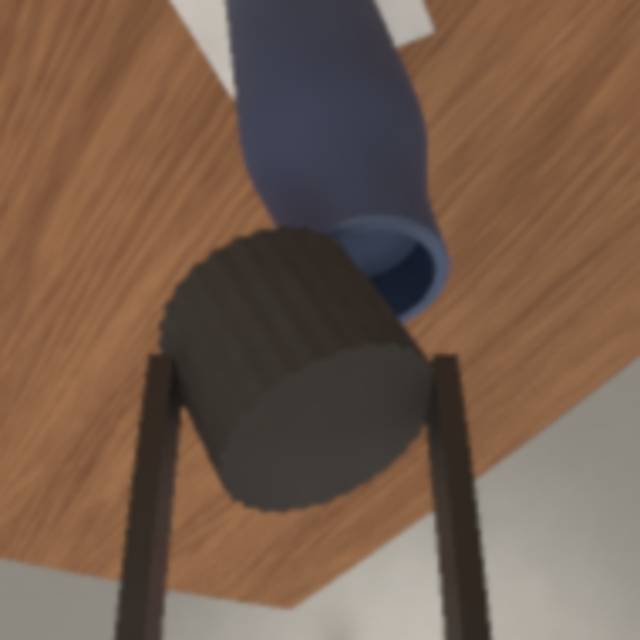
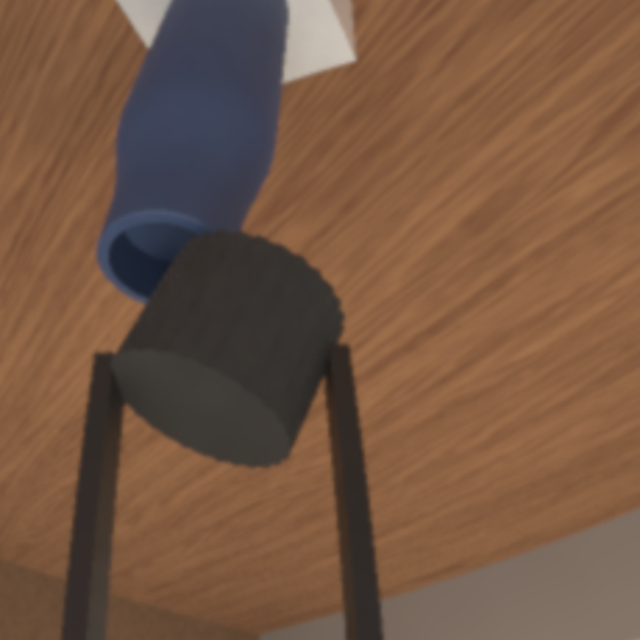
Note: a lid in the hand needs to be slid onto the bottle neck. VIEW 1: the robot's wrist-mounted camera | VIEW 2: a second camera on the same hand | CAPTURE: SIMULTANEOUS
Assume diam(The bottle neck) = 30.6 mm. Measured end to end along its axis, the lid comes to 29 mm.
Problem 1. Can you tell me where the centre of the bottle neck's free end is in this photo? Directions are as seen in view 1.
(369, 280)

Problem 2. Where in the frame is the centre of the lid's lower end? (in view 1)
(259, 314)

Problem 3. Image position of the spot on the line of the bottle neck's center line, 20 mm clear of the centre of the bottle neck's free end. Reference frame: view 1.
(389, 364)

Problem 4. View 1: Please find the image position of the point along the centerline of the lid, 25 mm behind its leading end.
(321, 415)

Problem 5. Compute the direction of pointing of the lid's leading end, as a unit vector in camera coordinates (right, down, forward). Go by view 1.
[-0.42, -0.70, 0.58]

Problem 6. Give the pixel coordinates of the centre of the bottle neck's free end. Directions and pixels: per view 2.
(165, 265)

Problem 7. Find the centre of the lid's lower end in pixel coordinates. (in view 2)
(258, 297)

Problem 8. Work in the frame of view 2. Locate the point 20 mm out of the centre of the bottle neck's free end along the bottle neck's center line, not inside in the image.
(147, 337)

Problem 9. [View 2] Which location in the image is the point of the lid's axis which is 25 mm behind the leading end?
(207, 394)

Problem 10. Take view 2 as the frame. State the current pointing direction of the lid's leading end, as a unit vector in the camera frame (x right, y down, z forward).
[0.41, -0.79, 0.45]

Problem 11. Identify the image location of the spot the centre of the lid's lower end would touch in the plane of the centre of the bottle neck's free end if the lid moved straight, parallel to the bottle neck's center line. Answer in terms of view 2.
(261, 273)

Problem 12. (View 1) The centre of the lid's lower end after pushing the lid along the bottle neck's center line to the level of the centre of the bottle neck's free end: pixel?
(256, 286)

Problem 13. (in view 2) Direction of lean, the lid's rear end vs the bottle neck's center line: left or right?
Left

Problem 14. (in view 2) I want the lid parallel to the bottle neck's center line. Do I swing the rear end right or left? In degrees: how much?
Right, 16.9°

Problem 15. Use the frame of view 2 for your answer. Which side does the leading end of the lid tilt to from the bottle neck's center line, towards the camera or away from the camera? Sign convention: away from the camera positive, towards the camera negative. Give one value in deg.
-6.5

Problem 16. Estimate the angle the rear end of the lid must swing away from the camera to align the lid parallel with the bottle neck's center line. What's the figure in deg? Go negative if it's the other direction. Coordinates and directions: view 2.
-6.5

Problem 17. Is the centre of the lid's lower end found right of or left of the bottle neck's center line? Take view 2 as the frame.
Right

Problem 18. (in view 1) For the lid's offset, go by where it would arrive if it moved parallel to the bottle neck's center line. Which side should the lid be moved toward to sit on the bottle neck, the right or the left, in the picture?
right

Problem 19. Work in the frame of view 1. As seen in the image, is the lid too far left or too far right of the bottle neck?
Too far left
